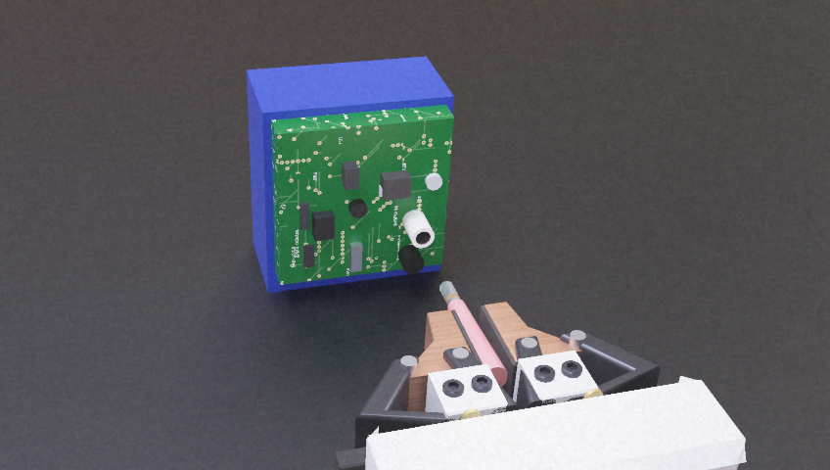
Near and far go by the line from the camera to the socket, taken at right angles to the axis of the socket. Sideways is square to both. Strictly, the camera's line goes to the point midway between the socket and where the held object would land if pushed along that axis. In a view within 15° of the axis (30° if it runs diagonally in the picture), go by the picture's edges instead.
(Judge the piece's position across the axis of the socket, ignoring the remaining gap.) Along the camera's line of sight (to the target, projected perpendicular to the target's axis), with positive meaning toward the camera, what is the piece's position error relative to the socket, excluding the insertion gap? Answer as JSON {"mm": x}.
{"mm": -1.2}
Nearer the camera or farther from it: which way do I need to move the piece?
Nearer the camera.
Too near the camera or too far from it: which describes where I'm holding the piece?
Too far from it.
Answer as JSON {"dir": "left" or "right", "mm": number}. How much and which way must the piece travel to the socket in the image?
{"dir": "right", "mm": 0.7}
